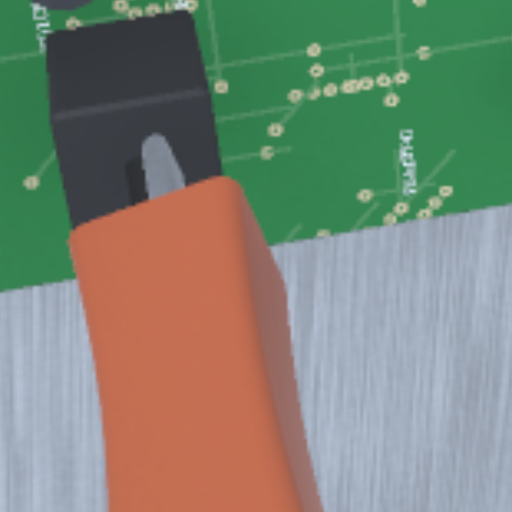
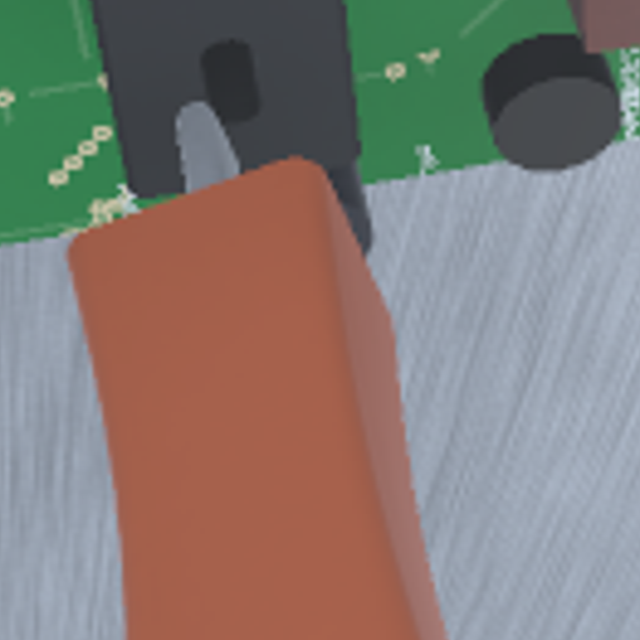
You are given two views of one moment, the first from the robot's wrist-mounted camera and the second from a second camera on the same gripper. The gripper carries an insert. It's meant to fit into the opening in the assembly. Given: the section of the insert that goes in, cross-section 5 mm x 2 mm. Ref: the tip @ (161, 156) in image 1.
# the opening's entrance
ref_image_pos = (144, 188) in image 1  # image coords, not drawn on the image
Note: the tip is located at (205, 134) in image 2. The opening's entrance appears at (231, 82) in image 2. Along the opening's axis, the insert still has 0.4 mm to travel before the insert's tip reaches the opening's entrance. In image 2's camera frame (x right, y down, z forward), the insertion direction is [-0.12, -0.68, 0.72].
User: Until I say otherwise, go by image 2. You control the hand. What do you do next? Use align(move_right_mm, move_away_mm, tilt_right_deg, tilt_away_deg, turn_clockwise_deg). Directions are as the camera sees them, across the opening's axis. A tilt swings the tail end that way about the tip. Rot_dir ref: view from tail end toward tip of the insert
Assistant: align(1.7, -2.8, 0, 7, 13)
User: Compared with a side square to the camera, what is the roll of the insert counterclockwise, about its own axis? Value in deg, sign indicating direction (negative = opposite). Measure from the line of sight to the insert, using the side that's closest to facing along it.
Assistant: +13
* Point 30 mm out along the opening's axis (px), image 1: (184, 460)
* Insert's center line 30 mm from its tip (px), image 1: (212, 467)
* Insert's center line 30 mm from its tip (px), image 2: (283, 584)
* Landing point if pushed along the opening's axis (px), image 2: (204, 128)
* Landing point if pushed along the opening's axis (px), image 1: (160, 153)
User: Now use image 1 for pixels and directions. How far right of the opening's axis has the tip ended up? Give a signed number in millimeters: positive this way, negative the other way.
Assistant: +1.6
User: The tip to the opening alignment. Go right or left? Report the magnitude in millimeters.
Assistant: Left, 1.6 mm
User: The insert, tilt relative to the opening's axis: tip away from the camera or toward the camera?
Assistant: Toward
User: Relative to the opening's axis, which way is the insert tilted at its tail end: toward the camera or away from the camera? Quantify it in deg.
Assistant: Away, 7°
